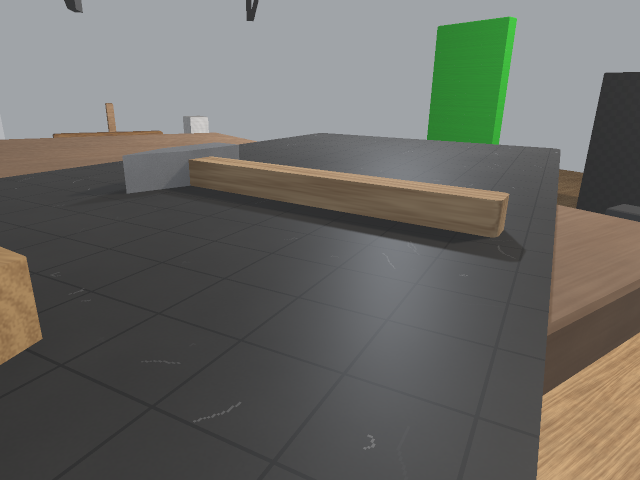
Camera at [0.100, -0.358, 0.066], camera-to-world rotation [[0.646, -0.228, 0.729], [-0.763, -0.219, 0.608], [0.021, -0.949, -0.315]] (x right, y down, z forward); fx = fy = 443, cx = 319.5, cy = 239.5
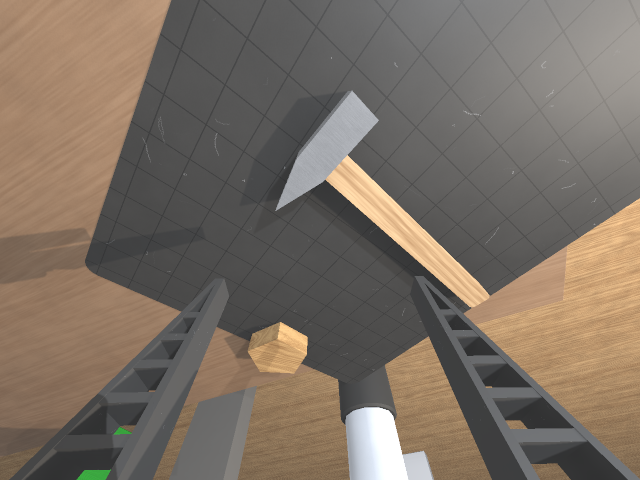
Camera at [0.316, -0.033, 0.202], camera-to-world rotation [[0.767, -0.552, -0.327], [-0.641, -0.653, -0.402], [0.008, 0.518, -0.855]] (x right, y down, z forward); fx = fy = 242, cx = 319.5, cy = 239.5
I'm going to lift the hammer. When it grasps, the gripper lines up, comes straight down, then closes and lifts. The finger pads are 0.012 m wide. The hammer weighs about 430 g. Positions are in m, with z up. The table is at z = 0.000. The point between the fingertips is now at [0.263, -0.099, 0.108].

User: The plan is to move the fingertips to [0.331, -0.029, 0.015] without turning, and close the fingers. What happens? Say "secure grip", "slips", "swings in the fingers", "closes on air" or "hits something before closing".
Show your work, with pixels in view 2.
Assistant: Open fingertips: [255, 70] and [405, 69]
Their height above the table: 0.015 m
Way in: clear.
Between the pads: nothing. They close 0.005 m to the side of it.
Answer: closes on air
